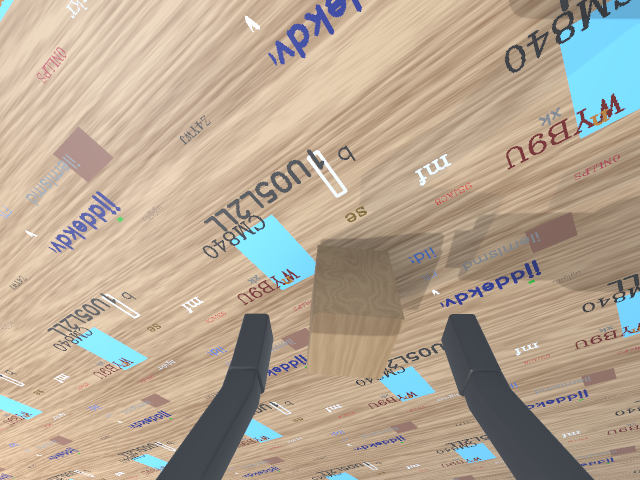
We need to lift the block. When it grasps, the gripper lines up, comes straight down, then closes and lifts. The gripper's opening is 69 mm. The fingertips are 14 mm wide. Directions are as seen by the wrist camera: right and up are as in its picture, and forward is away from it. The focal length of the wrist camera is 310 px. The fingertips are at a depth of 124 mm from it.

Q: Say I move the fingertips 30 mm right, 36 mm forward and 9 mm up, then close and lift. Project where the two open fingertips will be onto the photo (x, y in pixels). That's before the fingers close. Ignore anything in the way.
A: [339, 290] and [474, 290]

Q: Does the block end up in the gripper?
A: No.
